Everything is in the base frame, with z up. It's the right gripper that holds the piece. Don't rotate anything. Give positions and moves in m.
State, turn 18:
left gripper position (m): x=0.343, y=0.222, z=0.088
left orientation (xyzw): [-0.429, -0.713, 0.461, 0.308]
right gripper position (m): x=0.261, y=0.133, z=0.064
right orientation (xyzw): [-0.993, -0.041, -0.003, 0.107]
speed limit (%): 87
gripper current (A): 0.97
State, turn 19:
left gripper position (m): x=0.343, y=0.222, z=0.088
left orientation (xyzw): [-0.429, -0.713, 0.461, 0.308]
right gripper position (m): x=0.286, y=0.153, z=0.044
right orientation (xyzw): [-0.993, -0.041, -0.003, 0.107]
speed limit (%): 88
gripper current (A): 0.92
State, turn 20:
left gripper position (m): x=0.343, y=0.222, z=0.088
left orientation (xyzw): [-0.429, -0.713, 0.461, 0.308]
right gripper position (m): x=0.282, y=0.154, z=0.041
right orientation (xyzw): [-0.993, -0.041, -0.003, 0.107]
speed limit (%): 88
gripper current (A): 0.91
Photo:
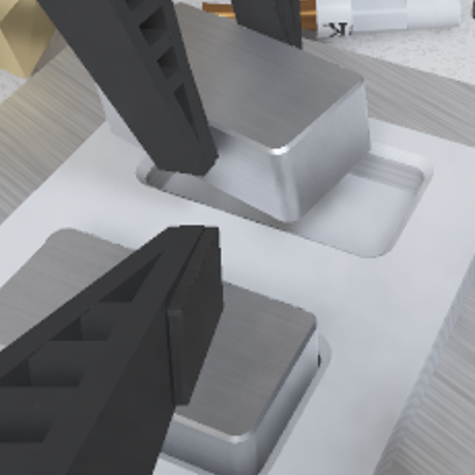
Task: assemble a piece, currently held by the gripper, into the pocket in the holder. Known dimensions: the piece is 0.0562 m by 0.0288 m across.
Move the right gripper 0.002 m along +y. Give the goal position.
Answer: x=0.282, y=0.156, z=0.041

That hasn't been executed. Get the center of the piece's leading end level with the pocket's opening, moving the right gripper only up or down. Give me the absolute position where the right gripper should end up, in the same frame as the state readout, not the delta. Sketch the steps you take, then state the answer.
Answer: Now at x=0.282, y=0.154, z=0.041
Move by x=0.000, y=0.000, z=-0.004
x: 0.282 + 0.000 = 0.282
y: 0.154 + 0.000 = 0.154
z: 0.041 - 0.004 = 0.037
=> x=0.282, y=0.154, z=0.037
